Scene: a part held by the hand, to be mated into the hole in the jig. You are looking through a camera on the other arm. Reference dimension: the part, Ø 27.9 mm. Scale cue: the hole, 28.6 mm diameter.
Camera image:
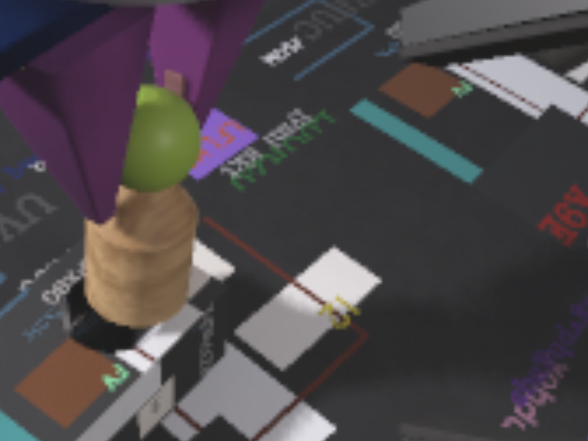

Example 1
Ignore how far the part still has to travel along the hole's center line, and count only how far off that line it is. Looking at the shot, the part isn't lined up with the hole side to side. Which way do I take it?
Left
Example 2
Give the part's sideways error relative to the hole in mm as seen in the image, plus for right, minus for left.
+6.8 mm
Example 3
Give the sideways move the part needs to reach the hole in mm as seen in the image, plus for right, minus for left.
-6.8 mm
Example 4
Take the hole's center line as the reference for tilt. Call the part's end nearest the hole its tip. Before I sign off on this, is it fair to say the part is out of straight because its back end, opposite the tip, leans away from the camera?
Yes
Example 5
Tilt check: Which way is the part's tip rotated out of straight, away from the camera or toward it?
The tip is rotated 4° toward the camera.
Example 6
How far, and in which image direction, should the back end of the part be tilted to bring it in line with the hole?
6° to the left
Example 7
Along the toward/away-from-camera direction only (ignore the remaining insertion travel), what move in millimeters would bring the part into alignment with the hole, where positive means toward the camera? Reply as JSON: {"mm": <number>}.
{"mm": 4.1}
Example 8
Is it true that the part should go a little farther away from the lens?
No
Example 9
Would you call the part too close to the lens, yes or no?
No
